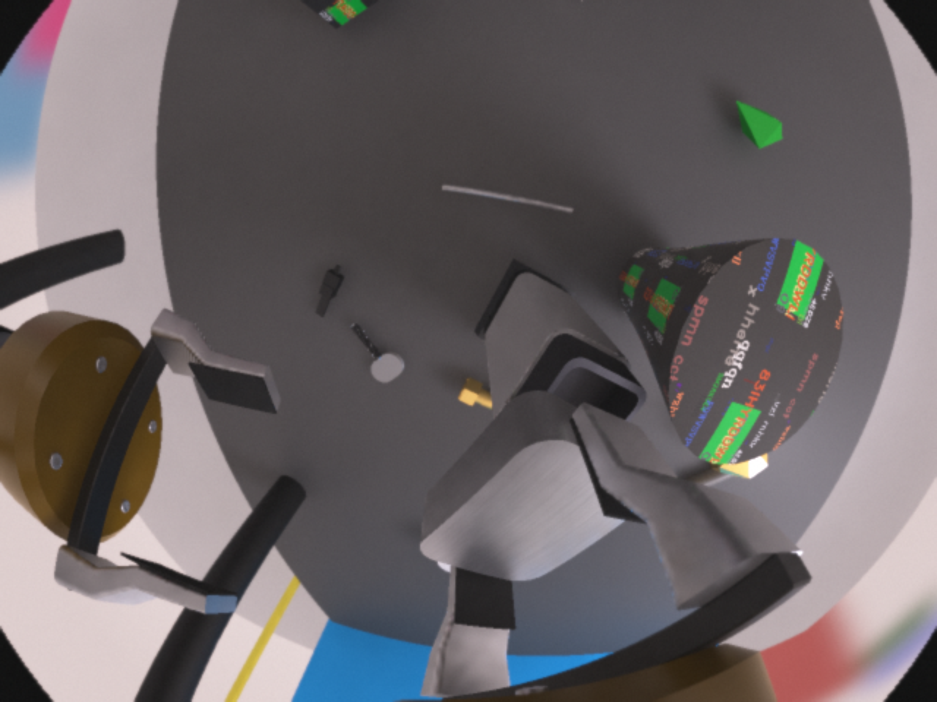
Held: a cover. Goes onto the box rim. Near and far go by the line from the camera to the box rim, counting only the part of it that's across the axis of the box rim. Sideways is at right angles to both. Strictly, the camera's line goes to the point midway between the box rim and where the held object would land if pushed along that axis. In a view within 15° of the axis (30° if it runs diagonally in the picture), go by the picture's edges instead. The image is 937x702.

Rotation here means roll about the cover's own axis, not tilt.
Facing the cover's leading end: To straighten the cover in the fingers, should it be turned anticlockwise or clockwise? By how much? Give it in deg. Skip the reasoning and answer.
7 degrees clockwise

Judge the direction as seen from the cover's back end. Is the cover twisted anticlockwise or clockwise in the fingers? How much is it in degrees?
7 degrees clockwise

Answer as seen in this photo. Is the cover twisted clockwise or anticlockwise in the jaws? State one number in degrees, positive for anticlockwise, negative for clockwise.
-7

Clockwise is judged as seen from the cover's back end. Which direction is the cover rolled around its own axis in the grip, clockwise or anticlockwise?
clockwise
